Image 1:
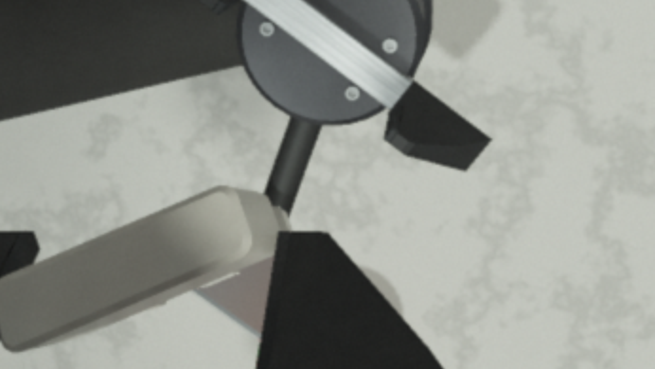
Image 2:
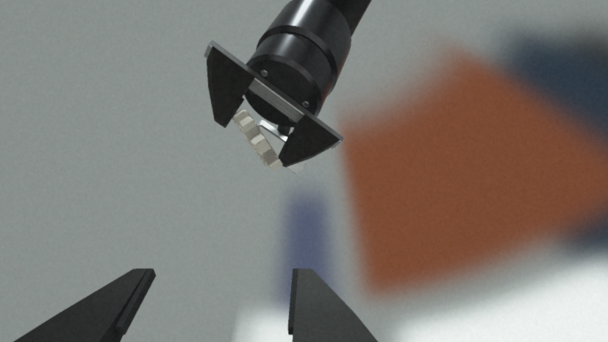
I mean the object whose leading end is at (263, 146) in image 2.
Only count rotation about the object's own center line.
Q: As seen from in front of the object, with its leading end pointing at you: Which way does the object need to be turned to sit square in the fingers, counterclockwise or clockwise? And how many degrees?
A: 22.4 degrees counterclockwise

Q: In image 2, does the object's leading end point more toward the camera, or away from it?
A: toward

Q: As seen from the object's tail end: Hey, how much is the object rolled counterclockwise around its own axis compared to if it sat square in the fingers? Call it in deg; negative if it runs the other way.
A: 22.4
